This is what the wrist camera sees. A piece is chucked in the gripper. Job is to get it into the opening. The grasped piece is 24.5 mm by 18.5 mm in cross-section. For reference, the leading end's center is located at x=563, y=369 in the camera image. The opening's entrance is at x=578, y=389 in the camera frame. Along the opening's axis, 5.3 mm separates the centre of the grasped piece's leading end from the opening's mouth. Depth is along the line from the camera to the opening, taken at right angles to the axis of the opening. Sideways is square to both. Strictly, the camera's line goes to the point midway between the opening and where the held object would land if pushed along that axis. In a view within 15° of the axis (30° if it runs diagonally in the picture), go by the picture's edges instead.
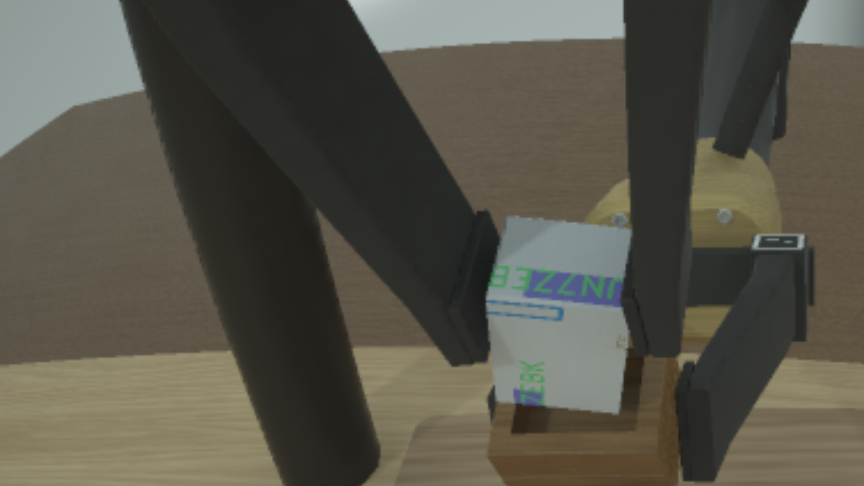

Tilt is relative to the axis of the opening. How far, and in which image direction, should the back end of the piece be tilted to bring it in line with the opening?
13° to the left
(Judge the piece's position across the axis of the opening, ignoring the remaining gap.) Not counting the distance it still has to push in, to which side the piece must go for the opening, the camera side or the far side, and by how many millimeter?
To the camera side, 2.3 mm.
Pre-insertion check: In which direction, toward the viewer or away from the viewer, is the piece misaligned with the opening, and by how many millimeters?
Away from the viewer, 2.3 mm
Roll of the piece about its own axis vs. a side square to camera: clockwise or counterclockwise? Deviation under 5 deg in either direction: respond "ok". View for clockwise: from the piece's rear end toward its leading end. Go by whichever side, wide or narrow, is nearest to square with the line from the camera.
Clockwise
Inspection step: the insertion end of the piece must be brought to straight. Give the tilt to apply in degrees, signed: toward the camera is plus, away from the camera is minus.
7°
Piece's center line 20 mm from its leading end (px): x=564, y=311
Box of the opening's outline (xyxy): [510, 347, 645, 434]
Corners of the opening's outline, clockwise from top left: x=525, y=351, x=645, y=347, x=635, y=431, x=510, y=434
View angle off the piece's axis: 32 deg
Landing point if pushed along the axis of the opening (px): x=569, y=383
